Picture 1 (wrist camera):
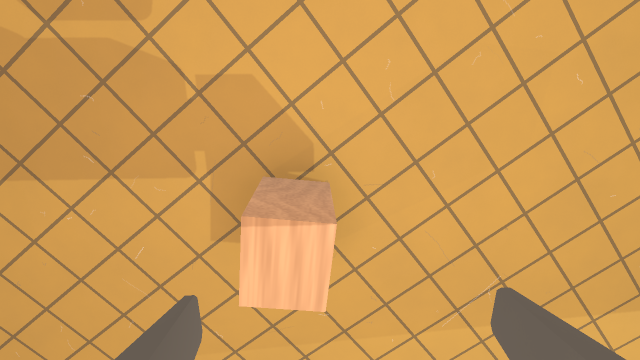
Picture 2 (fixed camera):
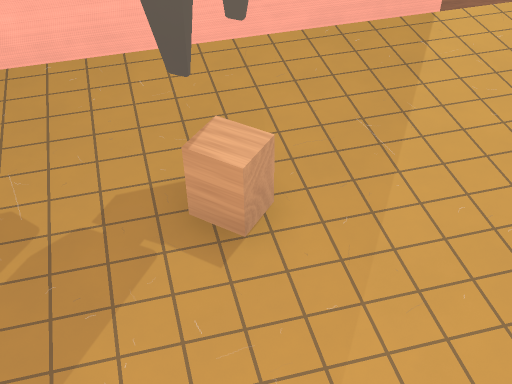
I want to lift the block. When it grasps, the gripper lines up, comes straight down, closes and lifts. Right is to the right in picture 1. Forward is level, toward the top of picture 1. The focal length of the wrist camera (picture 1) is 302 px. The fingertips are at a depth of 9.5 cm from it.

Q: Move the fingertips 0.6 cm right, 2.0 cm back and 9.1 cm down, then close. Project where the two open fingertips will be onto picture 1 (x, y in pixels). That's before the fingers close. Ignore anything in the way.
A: (266, 235) and (414, 232)

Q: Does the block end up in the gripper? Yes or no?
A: No

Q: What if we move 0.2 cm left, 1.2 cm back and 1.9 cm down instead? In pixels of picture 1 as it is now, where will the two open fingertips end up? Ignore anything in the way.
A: (216, 304) and (454, 297)

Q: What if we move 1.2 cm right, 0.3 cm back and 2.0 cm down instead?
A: (252, 282) and (493, 276)
